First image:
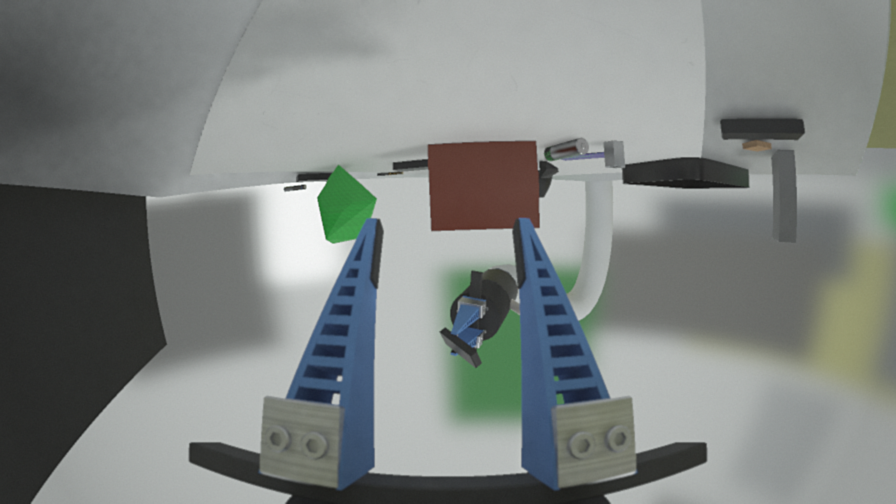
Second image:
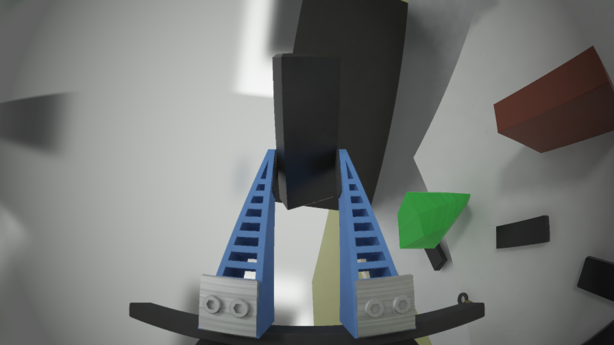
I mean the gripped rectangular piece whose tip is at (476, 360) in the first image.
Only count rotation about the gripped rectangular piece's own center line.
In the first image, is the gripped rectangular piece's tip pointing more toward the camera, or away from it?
Toward
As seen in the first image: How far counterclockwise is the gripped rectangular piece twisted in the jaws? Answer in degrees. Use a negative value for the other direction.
26
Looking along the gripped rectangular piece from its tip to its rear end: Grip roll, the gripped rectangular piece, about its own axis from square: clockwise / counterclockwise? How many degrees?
Counterclockwise, 26°
